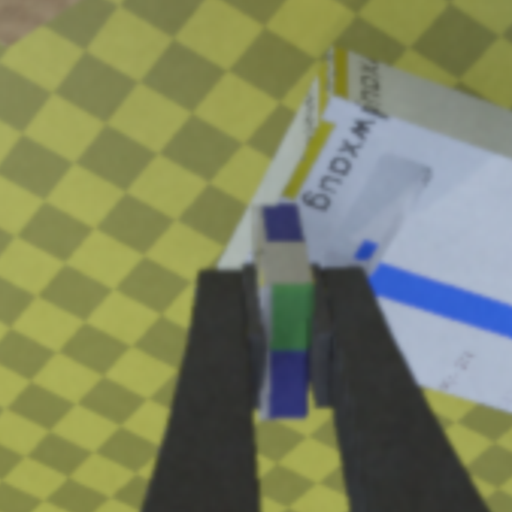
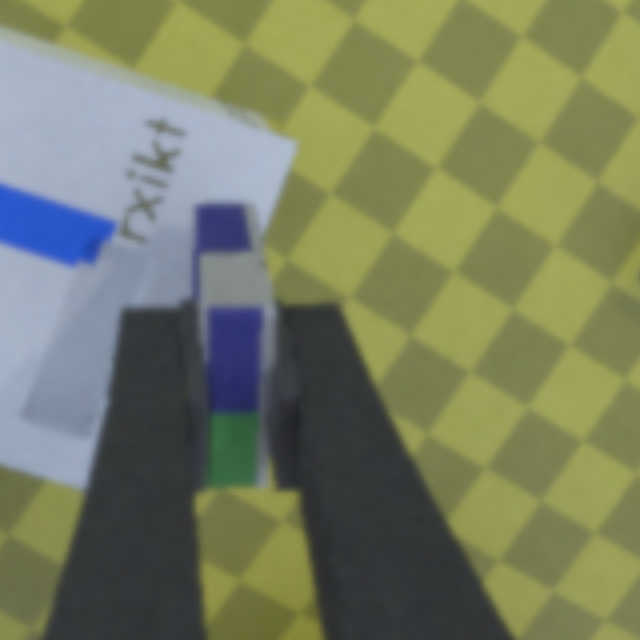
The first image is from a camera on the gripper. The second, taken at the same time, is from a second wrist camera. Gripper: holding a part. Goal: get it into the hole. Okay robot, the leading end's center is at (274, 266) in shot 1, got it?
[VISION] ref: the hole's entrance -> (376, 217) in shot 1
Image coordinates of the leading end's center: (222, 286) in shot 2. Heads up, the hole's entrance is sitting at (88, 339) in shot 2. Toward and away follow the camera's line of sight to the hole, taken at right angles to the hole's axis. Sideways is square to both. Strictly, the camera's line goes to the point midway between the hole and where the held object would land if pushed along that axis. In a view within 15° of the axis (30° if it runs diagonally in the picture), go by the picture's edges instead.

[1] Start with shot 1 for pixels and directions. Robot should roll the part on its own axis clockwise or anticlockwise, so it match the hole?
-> clockwise
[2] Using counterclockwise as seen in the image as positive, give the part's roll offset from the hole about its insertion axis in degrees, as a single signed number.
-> 21
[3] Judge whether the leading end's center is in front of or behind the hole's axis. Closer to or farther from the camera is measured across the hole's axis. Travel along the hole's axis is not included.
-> behind
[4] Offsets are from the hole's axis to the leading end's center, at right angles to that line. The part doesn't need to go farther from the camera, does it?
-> No, it doesn't.
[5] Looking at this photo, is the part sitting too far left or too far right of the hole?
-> It's sitting too far left.
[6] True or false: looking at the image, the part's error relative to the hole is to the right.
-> False
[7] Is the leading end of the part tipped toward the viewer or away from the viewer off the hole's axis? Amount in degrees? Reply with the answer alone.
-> away, 12°
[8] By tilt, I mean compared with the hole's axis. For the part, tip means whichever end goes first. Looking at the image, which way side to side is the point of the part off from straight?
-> Left
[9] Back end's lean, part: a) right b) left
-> a
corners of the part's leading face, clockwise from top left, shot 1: (256, 204), (294, 204), (291, 325), (253, 326)
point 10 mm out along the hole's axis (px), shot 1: (377, 269)
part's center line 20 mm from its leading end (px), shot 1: (285, 349)
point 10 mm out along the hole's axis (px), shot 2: (98, 371)
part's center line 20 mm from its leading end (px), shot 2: (237, 394)
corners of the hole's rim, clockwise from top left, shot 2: (88, 234), (158, 257), (87, 441), (19, 420)
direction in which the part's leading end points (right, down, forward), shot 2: [0.02, -0.36, 0.93]
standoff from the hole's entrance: 3.5 mm
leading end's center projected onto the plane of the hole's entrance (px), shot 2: (216, 277)
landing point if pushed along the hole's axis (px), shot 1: (274, 249)
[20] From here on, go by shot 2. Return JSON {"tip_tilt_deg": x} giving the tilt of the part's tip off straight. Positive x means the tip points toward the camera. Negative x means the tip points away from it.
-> {"tip_tilt_deg": 10}
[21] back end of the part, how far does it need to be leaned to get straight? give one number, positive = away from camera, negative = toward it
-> -10°
